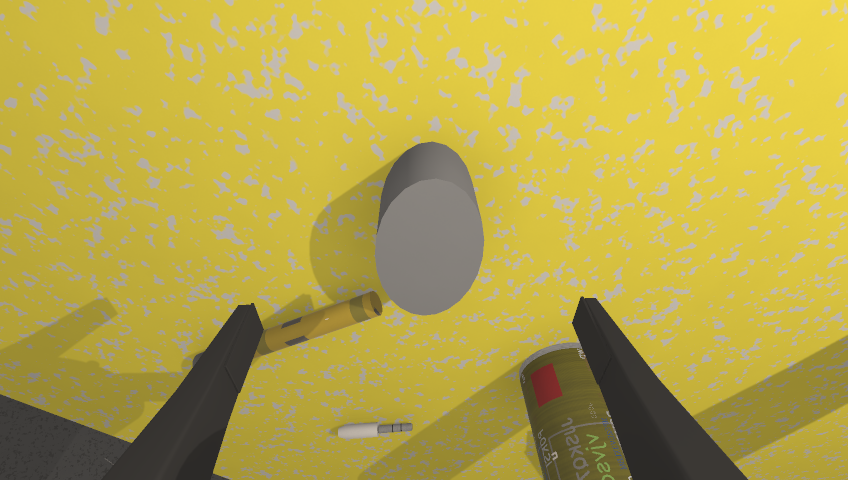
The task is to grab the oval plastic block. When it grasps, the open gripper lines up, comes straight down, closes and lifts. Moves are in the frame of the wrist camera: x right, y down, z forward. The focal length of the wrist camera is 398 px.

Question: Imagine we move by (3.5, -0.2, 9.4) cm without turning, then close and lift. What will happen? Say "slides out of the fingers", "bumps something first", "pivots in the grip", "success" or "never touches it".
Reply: bumps something first

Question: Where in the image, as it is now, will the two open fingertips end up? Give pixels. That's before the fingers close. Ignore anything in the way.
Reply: (398, 278) and (575, 274)
